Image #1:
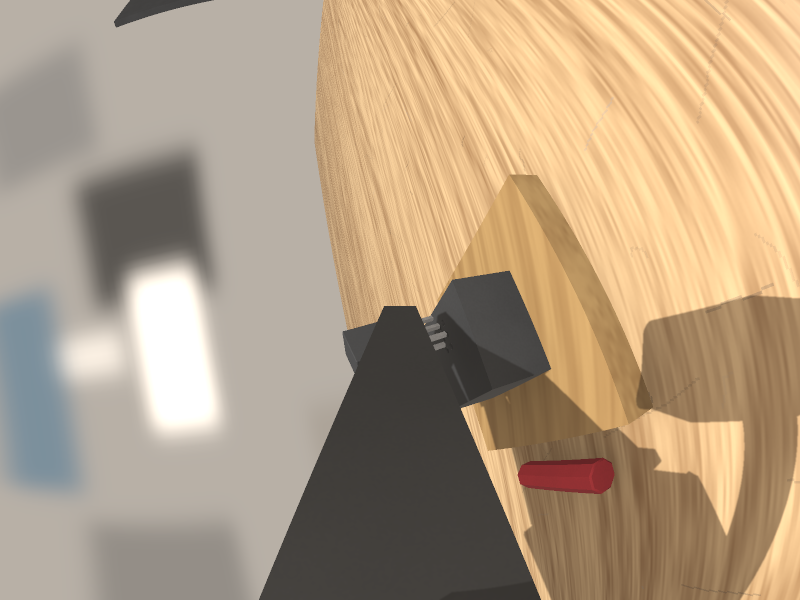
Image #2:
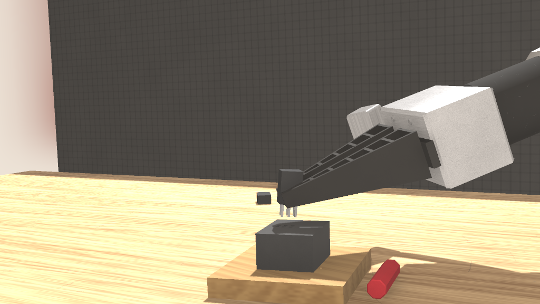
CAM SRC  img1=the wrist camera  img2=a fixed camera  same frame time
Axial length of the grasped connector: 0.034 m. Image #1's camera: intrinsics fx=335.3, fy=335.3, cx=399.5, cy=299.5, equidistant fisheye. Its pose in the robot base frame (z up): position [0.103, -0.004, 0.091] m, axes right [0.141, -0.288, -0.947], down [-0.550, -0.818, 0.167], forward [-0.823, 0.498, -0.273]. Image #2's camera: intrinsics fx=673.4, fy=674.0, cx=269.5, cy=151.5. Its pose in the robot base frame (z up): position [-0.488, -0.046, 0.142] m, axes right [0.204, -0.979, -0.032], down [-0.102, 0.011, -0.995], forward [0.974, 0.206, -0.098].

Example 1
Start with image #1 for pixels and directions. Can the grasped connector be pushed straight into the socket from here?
No. Tilt the grasped connector's rear end 5° up in the image and 3° away from the camera, pivoting on its tip. Twist it 29° clockwise, as seen from its rear end. Shift the grasped connector 3 mm down in the image and 8 mm away from the camera. Then guide it straight in.
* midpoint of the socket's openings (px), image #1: (445, 336)
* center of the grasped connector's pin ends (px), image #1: (438, 331)
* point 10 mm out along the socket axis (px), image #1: (422, 341)
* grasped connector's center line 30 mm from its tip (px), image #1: (362, 354)
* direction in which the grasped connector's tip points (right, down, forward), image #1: [0.91, -0.24, 0.33]
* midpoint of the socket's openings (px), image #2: (284, 226)
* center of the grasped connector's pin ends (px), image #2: (287, 216)
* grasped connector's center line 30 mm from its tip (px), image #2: (290, 176)
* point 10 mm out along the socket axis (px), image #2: (284, 212)
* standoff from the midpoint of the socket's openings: 6 mm
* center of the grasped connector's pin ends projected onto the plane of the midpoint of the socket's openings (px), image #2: (288, 223)
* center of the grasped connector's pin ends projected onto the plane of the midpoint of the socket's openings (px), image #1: (451, 328)
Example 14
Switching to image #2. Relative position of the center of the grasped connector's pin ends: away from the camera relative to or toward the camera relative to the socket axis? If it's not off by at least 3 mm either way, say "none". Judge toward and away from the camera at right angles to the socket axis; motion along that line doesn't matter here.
away
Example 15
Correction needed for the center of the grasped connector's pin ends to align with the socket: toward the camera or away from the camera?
toward
